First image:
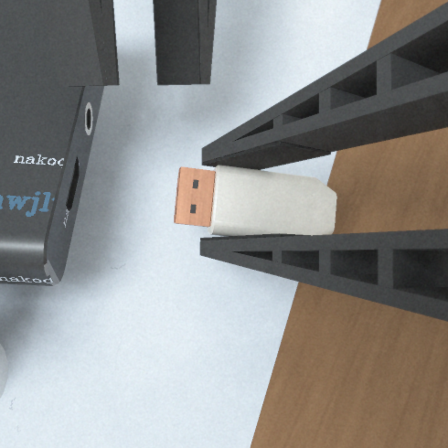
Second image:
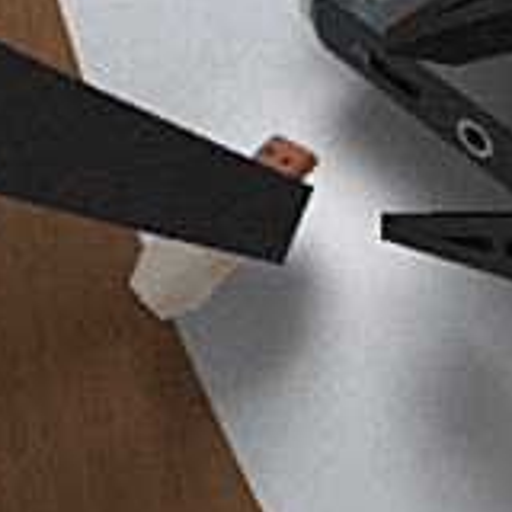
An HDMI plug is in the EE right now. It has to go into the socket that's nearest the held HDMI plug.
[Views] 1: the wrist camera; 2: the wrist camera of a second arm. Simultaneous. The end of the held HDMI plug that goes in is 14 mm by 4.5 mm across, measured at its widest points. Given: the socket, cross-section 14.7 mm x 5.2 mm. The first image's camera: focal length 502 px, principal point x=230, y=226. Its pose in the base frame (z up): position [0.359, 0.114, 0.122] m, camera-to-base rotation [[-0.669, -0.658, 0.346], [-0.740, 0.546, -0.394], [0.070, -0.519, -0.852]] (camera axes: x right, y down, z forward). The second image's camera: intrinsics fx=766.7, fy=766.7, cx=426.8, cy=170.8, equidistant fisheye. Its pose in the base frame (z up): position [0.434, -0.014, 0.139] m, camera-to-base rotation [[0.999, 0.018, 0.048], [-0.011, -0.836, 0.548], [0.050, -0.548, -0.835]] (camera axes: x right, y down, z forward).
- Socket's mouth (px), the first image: x=73, y=185
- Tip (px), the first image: x=176, y=195
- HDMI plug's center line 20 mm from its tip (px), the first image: x=253, y=204
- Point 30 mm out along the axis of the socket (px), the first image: x=195, y=192
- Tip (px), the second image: x=299, y=149
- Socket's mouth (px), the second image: x=393, y=76
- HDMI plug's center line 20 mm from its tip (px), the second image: x=225, y=222
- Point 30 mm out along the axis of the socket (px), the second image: x=283, y=163
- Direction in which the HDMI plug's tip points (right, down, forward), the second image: [0.66, -0.68, 0.32]
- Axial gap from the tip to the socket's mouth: 25.4 mm
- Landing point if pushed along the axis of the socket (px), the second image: x=391, y=78
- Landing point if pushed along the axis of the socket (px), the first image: x=73, y=189
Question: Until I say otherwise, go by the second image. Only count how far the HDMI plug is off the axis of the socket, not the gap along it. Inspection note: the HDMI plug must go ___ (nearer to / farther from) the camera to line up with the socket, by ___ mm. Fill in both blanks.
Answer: Nearer to, 1.1 mm
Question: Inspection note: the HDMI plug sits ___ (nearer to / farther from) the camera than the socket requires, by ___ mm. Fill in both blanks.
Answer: Farther from, 1.1 mm
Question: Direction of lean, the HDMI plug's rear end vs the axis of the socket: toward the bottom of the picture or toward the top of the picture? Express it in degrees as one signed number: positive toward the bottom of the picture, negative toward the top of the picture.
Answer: 5.4
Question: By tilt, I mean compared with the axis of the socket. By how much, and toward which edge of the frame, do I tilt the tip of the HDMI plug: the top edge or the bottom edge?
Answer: 5.4° toward the bottom edge
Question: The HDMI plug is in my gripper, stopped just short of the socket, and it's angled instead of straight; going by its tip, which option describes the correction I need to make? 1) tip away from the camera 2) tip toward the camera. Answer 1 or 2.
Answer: 1
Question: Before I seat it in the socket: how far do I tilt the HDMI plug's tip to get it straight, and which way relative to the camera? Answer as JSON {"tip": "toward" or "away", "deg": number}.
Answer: {"tip": "away", "deg": 6.2}
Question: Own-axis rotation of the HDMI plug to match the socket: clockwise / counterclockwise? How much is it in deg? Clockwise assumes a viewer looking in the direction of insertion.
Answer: Clockwise, 27.6 degrees
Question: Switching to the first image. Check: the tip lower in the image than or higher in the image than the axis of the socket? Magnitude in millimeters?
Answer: Lower, 1.0 mm
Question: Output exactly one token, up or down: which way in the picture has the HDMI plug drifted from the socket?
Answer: down
